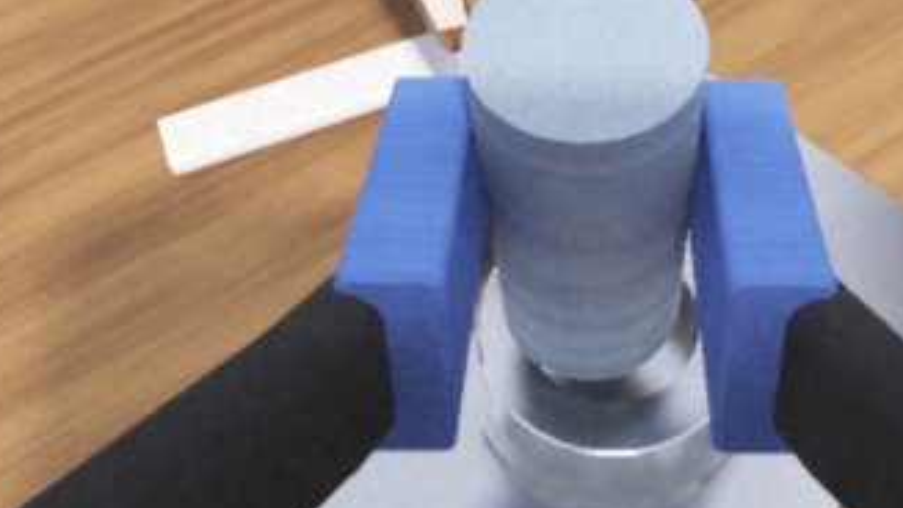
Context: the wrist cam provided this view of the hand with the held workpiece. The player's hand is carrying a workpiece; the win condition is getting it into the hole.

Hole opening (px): (613, 321)
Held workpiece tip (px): (591, 297)
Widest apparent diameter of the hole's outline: 172 px
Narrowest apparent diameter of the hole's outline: 155 px
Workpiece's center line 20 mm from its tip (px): (589, 201)
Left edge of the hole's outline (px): (527, 321)
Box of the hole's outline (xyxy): [527, 246, 699, 402]
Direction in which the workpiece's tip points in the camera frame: [-0.01, 0.57, 0.82]
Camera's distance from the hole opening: 13.6 cm
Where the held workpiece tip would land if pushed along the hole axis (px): (592, 334)
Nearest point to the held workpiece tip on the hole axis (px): (614, 283)
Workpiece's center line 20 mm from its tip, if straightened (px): (589, 201)
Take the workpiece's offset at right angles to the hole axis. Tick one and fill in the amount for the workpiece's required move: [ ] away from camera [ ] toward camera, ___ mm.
Away from camera, 1.7 mm
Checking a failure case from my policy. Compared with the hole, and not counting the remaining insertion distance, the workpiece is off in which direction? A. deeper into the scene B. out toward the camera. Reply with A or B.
B
